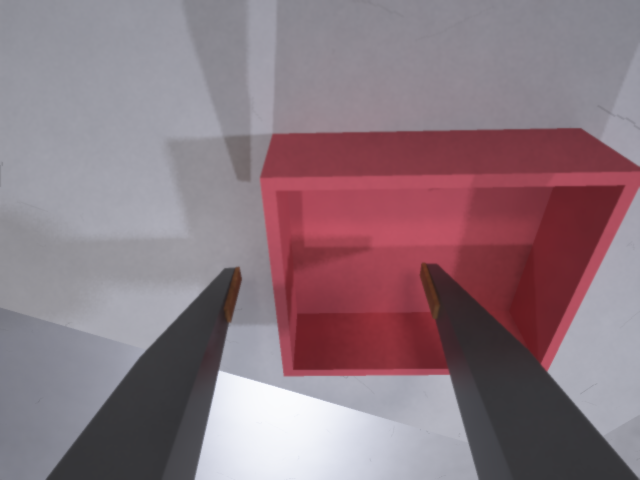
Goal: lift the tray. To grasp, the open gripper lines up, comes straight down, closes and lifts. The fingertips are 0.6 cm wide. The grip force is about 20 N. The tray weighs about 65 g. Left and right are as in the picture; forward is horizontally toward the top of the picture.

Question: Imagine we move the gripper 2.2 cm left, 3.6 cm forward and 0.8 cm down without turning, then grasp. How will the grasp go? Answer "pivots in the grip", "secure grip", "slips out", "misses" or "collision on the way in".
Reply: collision on the way in

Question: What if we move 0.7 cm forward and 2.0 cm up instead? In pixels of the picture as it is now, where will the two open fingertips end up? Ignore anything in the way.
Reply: [227, 295] and [436, 290]

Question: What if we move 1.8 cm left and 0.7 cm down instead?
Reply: [197, 259] and [368, 255]

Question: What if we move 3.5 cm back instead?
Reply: [250, 337] and [407, 335]
